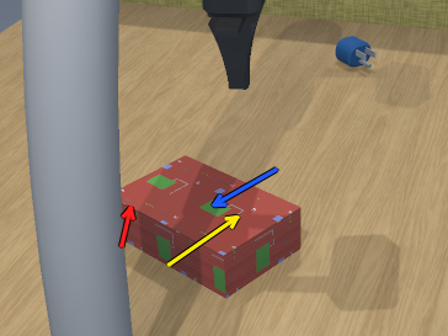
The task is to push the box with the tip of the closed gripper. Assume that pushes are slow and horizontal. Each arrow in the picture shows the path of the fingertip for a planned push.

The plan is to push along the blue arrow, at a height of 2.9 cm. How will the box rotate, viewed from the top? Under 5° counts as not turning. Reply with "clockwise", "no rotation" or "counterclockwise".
no rotation
